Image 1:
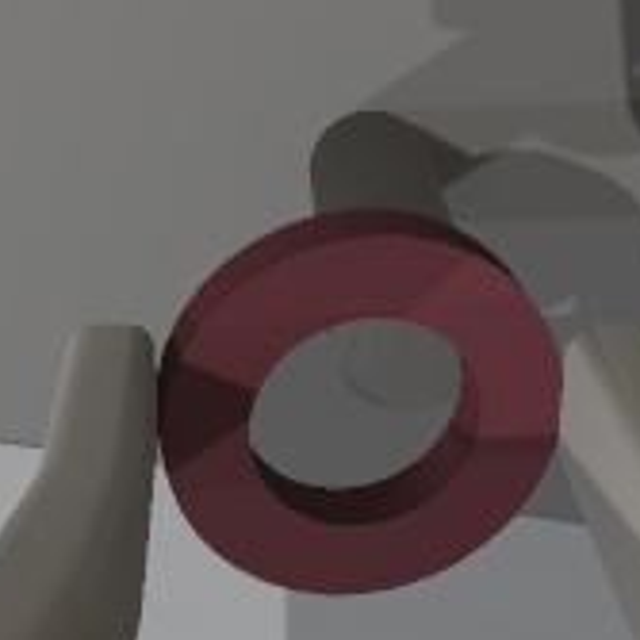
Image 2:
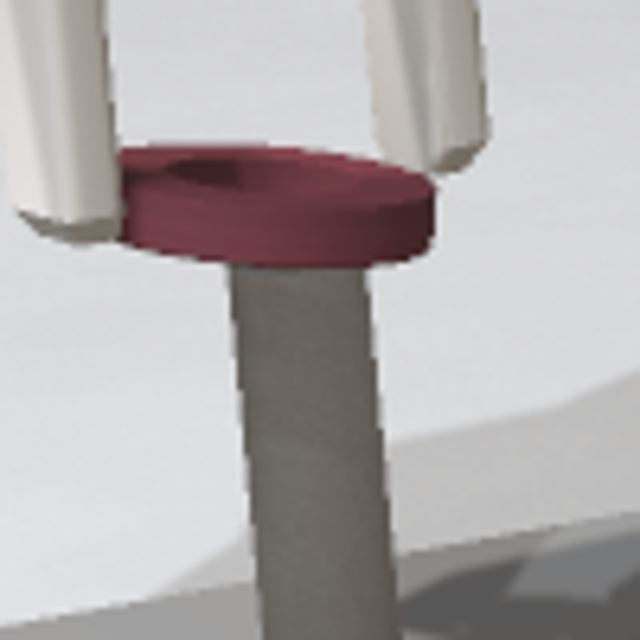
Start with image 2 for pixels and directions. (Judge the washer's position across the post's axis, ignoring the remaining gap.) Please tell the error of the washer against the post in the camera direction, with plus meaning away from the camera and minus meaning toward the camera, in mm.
-3.5 mm
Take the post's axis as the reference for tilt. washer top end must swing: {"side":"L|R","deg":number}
{"side":"L","deg":9.5}
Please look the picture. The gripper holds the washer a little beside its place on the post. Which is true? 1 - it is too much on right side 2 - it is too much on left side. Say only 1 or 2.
2
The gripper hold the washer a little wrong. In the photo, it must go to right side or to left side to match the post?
Right side
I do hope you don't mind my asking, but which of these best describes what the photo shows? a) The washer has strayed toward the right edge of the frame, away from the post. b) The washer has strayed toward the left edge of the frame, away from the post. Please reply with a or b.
b
